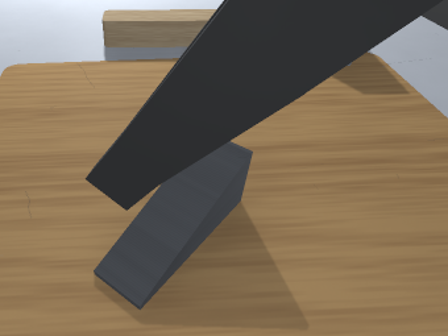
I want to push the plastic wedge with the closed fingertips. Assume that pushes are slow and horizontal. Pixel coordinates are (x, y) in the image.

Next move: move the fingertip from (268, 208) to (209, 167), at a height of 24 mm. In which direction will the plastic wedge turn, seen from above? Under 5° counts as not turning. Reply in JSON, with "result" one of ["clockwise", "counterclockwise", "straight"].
{"result": "counterclockwise"}
